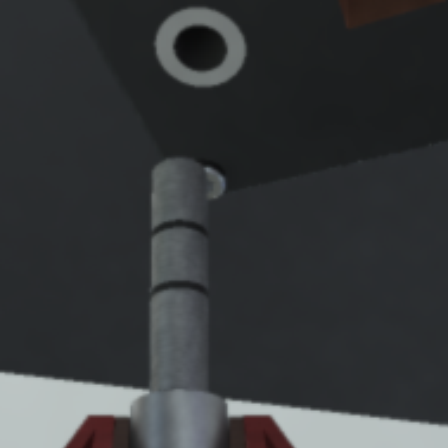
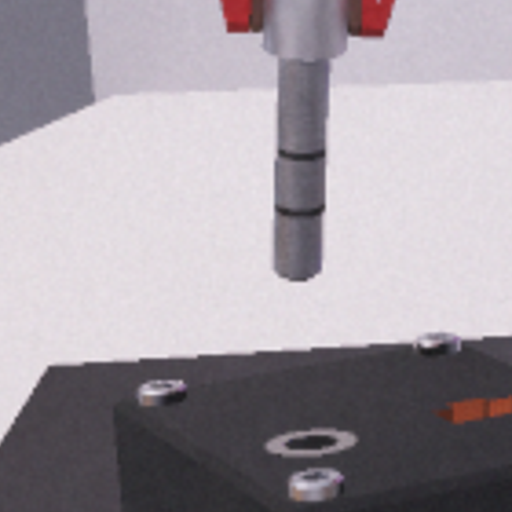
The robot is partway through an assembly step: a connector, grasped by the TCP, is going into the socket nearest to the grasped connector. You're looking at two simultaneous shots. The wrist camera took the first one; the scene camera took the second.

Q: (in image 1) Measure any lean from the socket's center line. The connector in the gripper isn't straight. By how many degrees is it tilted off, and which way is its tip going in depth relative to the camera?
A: 11°, tip toward the camera
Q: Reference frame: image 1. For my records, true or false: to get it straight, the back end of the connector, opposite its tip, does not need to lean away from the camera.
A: True
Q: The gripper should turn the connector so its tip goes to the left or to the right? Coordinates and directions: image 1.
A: So the tip goes to the right.
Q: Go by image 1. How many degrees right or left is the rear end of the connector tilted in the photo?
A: 8° right.
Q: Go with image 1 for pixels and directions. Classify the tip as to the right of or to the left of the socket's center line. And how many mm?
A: 0.1 mm left
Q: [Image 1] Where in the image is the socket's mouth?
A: x=200, y=48
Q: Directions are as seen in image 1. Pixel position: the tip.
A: x=179, y=167
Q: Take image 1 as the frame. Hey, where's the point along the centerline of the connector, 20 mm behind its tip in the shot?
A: x=179, y=322
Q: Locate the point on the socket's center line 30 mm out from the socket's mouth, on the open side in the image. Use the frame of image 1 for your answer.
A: x=172, y=219
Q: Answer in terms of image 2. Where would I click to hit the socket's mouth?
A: x=311, y=443
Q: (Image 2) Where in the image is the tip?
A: x=296, y=274
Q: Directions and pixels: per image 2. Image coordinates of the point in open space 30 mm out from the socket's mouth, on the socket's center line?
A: x=292, y=211
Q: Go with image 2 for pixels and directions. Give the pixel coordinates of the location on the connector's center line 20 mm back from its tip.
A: x=302, y=125
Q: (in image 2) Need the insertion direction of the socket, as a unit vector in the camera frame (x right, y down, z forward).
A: [0.08, 0.98, 0.19]
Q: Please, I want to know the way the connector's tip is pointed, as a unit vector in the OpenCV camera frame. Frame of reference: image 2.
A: [-0.04, 0.93, 0.38]
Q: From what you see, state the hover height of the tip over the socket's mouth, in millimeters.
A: 21.9
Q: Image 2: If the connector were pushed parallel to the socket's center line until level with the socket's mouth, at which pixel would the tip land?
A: x=310, y=442
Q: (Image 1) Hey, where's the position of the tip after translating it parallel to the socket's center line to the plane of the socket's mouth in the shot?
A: x=199, y=47
